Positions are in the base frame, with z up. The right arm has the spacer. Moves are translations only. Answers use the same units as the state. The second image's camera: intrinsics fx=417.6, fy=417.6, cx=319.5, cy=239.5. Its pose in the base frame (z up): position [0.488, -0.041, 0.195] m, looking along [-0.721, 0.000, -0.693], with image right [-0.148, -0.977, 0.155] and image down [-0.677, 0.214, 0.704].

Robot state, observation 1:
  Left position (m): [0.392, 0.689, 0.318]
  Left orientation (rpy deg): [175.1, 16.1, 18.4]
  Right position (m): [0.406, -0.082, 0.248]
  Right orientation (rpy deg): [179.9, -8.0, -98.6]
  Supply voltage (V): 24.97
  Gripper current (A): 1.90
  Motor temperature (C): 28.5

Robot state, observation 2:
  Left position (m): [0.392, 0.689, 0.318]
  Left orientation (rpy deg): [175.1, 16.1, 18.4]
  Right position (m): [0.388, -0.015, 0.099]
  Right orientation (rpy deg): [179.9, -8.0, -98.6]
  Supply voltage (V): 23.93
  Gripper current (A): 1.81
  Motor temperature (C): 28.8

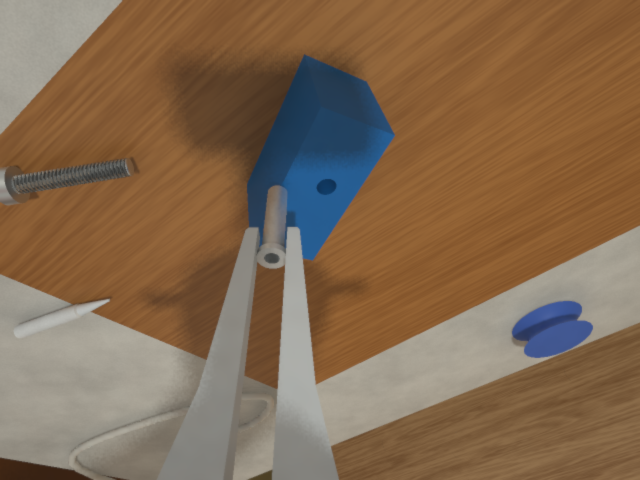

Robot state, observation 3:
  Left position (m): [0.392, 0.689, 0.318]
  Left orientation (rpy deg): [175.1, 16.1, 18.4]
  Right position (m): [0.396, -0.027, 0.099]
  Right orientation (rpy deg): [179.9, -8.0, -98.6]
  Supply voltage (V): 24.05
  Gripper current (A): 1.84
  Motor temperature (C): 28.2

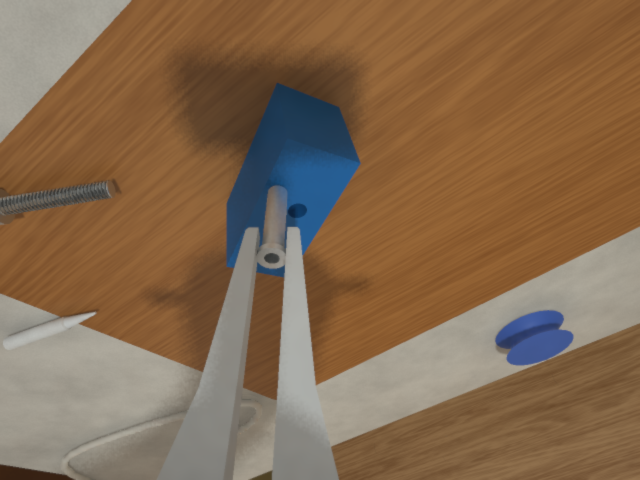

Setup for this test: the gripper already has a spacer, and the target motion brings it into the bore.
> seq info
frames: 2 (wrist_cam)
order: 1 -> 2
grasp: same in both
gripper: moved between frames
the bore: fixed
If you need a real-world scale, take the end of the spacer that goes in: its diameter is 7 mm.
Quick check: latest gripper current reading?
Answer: 1.84 A

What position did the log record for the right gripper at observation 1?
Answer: [0.406, -0.082, 0.248]
